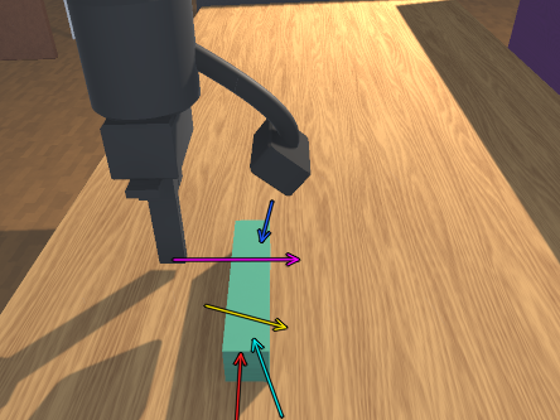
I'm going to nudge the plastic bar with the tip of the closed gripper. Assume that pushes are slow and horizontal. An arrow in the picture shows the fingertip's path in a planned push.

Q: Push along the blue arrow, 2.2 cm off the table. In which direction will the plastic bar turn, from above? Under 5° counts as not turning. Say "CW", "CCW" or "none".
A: none
